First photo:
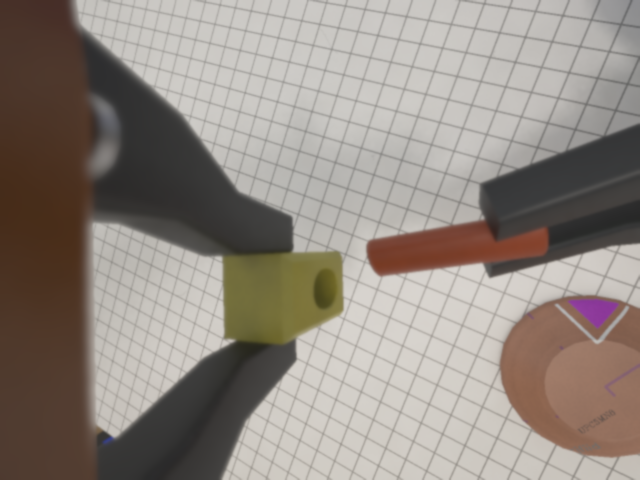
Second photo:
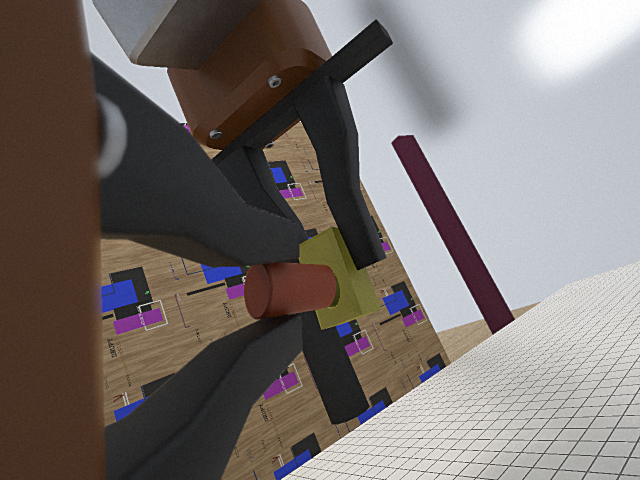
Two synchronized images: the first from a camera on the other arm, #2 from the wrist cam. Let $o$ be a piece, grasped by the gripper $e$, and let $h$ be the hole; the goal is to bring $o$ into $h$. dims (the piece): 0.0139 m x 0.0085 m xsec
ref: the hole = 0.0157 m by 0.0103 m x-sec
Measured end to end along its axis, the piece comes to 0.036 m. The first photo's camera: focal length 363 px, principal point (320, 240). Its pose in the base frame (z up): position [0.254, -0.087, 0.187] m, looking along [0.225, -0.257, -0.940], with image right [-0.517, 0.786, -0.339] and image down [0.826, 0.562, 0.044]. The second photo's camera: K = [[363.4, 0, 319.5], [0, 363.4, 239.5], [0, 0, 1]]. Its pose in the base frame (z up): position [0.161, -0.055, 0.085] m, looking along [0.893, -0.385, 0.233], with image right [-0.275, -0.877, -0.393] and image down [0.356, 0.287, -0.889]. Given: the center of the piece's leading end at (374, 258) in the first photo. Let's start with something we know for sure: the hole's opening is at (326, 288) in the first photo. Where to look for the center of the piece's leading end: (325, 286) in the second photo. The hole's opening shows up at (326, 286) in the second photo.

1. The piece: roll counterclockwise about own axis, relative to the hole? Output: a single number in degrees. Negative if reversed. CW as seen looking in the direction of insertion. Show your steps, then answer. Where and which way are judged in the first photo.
Across its leading end, its midline runs from (373, 245) to (374, 272)
Matched to the hole, that would run from (371, 243) to (376, 273)
So it's rolled about 22° clockwise
=> -22
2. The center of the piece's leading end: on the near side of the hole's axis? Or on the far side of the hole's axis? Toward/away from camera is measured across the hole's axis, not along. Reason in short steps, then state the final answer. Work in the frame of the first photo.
The first photo: leading end at (374, 258), hole at (326, 288)
The second photo: leading end at (325, 286), hole at (326, 286)
Let g be the gap along the axis, d the offset away from the first photo's camera, and s the offset downward in the first photo
s ≈ -7.4 mm
In the first photo it looks 11.5 mm out along the axis: 0.92 g + 0.39 d + 0.02 s = 11.5
In the second photo it looks 0.0 mm across the axis (down is positive): 0.98 d + 0.18 s = 0.0
Solving: g = 12.1 mm, d = 1.4 mm
=> far side
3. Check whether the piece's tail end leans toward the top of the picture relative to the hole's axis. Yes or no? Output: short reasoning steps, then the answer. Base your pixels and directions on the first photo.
Leading end at (374, 258)
30 mm back along its center line: (509, 237)
If it were straight, that would be at (511, 256)
The difference has a component of 18.9 px toward the top of the picture
At about 4.69 px/mm, that's 18.9 / 4.69 = 4.0 mm
Its tail end leans asin(4.0 / 30) = 8° that way, so its leading end points toward the bottom of the picture
=> yes
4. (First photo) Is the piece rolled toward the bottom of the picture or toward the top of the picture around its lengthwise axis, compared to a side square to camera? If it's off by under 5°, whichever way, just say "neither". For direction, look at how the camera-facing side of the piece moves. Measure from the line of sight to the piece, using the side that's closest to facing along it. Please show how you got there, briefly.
Across its leading end, its midline runs from (373, 245) to (374, 272)
Square to the camera, that would run from (371, 243) to (376, 273)
So it's rolled about 22° toward the top of the picture
=> up
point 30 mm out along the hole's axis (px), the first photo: (452, 290)
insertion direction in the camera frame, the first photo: [-0.91, 0.04, 0.41]
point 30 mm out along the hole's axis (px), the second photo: (270, 292)
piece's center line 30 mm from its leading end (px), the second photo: (271, 289)
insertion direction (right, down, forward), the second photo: [0.57, 0.04, 0.82]
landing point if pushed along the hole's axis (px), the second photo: (344, 284)
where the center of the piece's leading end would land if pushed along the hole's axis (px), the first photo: (328, 259)
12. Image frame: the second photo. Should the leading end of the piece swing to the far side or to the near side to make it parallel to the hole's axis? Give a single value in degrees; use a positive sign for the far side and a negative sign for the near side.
-8
